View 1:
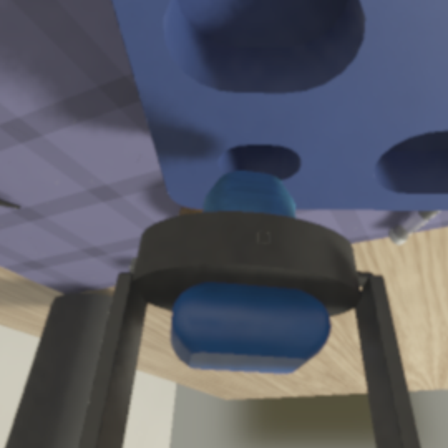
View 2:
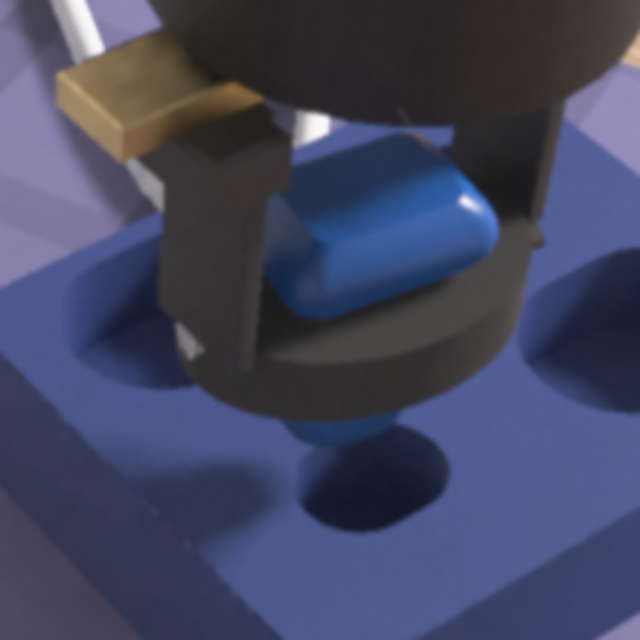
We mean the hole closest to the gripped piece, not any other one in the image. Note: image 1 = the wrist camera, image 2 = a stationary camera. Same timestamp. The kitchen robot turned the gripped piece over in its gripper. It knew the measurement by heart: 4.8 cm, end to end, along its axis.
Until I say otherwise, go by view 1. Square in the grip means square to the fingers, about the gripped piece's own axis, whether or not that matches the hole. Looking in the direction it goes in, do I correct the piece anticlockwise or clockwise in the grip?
anticlockwise

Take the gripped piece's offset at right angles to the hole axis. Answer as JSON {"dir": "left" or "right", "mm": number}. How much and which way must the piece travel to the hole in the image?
{"dir": "right", "mm": 3}

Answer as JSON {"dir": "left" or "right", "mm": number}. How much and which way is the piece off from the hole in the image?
{"dir": "left", "mm": 3}

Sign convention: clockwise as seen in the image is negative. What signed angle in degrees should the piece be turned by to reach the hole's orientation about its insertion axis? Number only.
10

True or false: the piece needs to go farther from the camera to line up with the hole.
True

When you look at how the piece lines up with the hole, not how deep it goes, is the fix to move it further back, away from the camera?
Yes
